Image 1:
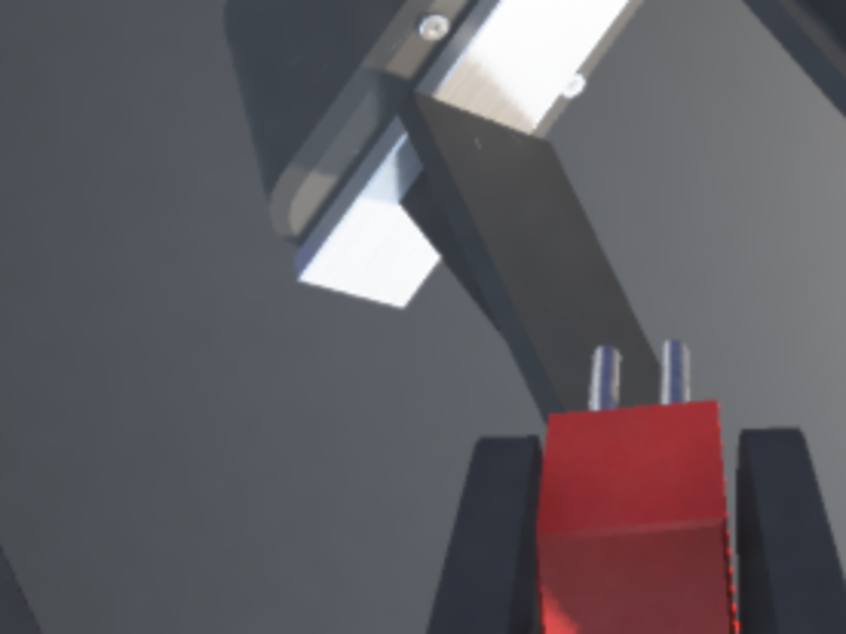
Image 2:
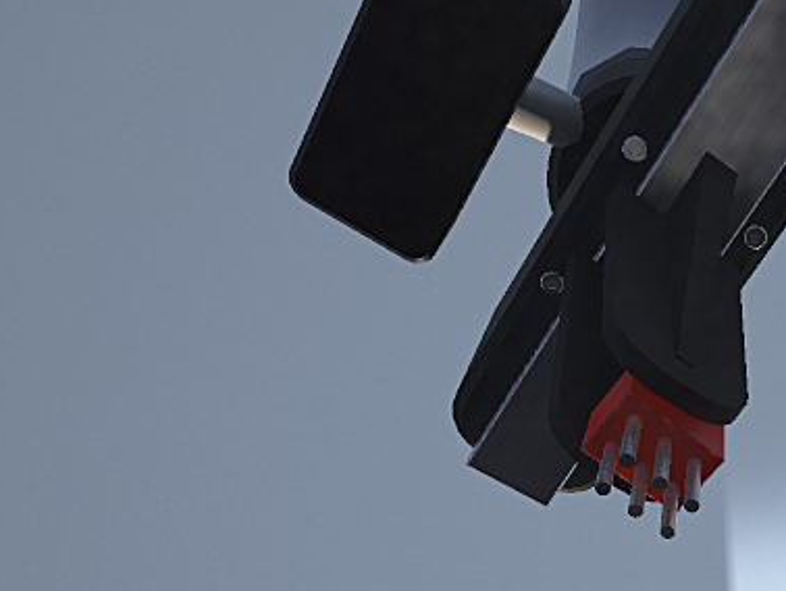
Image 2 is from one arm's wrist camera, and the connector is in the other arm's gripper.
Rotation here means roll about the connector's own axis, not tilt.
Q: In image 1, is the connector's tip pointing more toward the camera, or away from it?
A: Away
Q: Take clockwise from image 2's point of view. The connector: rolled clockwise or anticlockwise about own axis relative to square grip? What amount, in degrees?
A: 4.3 degrees clockwise
